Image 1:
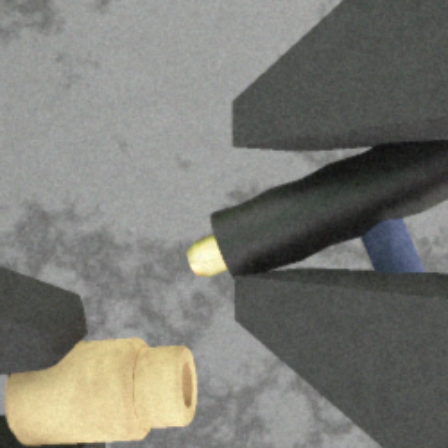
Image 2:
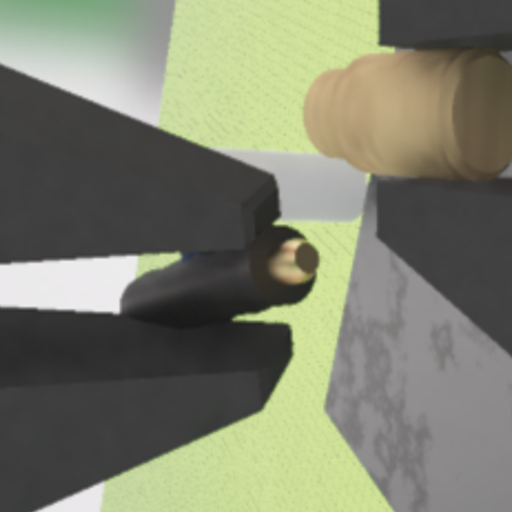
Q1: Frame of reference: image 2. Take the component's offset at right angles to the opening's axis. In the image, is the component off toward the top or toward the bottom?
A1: Bottom
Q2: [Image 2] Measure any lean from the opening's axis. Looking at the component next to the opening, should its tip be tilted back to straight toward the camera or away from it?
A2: Its tip should be tilted back away from the camera.
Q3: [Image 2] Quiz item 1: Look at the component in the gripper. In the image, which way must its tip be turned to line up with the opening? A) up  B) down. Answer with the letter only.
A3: B
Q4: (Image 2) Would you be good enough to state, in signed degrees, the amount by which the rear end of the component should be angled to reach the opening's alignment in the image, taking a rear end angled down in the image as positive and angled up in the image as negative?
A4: -17°
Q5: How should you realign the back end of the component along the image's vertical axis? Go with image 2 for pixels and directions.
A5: Tilt it up
